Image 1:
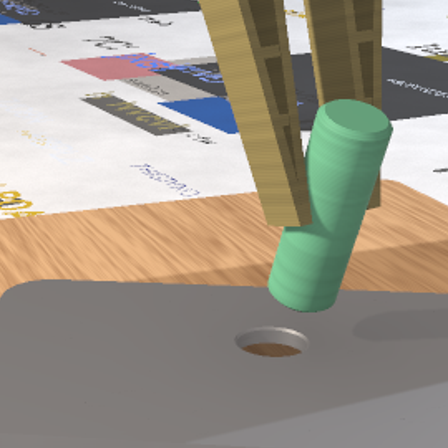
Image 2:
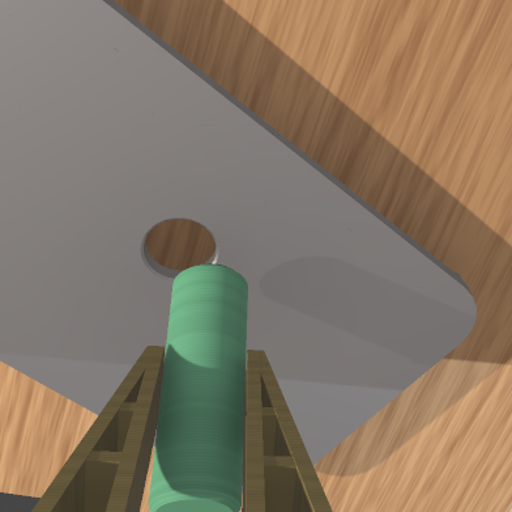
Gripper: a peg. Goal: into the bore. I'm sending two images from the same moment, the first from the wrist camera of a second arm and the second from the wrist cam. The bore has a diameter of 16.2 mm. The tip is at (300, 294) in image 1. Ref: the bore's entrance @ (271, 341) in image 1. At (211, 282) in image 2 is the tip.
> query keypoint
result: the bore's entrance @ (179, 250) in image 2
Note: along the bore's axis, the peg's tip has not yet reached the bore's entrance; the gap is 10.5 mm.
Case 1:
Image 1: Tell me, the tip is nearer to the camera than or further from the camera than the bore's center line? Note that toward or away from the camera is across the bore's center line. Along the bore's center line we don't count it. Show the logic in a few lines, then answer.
Image 1: tip at (300, 294), bore at (271, 341)
Image 2: tip at (211, 282), bore at (179, 250)
Let g be the gap along the axis, d the offset away from image 1's camera, and s the offset to the right in image 1
s ≈ 6.0 mm
In image 1 it looks 11.2 mm out along the axis: 0.92 g + 0.4 d = 11.2
In image 2 it looks 5.9 mm out along the axis: 0.56 g - 0.67 d + 0.48 s = 5.9
Solving: g = 10.4 mm, d = 4.2 mm
Final answer: further

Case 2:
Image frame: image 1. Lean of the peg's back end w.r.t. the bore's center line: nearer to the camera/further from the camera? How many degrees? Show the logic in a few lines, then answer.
If it were straight, the peg would be seen about 69° from end-on
It's seen about 54° from end-on
Its back end leans 69 - 54 = 15° nearer to the camera, so its tip points further from the camera
Final answer: 15° nearer

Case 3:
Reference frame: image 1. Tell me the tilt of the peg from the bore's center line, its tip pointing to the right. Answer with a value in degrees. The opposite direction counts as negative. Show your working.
Tip at (300, 294)
30 mm back along its center line: (334, 186)
If it were straight, that would be at (307, 169)
The difference has a component of 27.0 px to the right
At about 4.67 px/mm, that's 27.0 / 4.67 = 5.8 mm
Its back end leans asin(5.8 / 30) = 11° that way, so its tip points to the left
Final answer: -11
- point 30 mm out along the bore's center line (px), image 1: (277, 218)
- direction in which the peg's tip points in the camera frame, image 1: [-0.12, 0.78, 0.61]
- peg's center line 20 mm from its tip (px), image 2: (204, 367)
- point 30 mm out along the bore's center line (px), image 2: (169, 340)
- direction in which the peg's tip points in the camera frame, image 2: [-0.03, -0.72, 0.69]
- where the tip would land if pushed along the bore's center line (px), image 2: (212, 254)
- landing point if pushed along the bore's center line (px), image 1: (298, 335)
